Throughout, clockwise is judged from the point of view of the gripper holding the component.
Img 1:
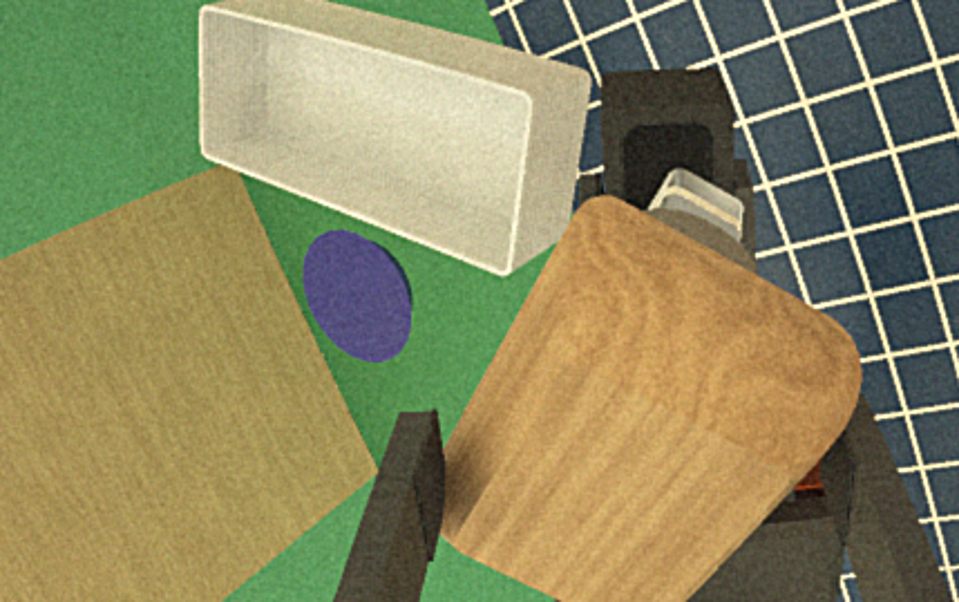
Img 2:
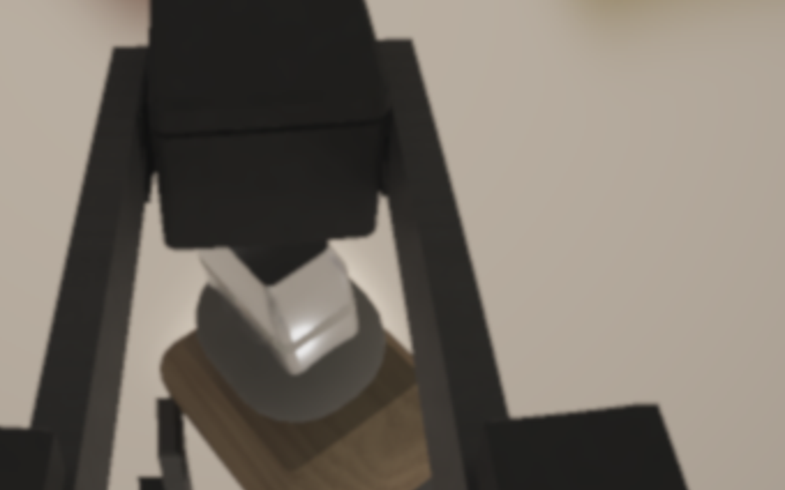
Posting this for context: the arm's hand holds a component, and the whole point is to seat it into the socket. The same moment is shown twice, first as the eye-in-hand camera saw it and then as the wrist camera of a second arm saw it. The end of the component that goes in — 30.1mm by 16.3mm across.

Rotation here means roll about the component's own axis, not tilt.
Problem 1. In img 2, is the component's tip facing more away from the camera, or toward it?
toward
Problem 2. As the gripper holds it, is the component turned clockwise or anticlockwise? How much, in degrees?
30° clockwise
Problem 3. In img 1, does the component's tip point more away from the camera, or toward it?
away
